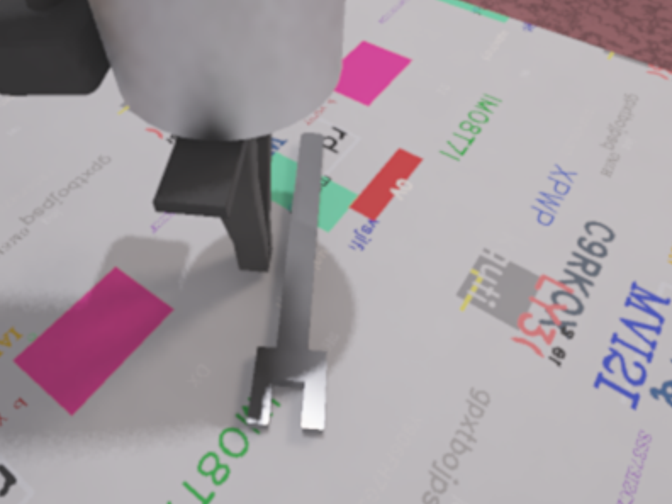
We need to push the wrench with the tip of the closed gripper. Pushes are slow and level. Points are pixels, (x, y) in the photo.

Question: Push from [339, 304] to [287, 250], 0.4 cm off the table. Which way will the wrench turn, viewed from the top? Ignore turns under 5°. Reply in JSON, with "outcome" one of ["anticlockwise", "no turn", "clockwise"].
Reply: {"outcome": "no turn"}
